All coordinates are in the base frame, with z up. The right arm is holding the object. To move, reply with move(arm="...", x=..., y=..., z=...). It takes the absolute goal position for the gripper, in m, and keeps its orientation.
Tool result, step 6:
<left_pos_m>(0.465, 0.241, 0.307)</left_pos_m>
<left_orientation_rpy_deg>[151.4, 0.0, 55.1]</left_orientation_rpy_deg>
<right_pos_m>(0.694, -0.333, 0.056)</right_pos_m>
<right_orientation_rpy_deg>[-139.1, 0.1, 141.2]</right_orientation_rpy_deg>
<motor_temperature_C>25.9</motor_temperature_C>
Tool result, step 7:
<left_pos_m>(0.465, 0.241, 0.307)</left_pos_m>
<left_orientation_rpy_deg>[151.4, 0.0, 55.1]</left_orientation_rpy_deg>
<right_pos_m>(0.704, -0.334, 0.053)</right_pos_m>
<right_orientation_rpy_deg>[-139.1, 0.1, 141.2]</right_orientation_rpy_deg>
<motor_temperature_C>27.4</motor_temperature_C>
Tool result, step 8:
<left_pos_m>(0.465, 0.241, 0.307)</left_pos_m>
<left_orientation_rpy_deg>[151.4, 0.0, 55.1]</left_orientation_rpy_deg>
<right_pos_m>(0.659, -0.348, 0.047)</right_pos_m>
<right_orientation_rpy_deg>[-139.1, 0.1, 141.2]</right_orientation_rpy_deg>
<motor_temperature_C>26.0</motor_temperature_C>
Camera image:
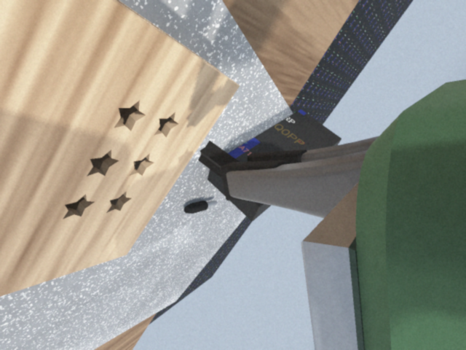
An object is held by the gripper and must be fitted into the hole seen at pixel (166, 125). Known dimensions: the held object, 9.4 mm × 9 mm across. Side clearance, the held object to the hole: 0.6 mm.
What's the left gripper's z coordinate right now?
0.307 m

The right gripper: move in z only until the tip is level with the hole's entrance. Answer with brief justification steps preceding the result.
Now at (0.659, -0.348, 0.047)
Move by (0.000, 0.000, -0.013)
x: 0.659 + 0.000 = 0.659
y: -0.348 + 0.000 = -0.348
z: 0.047 - 0.013 = 0.034
Answer: move(arm="right", x=0.659, y=-0.348, z=0.034)

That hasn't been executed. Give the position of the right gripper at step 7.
(0.704, -0.334, 0.053)
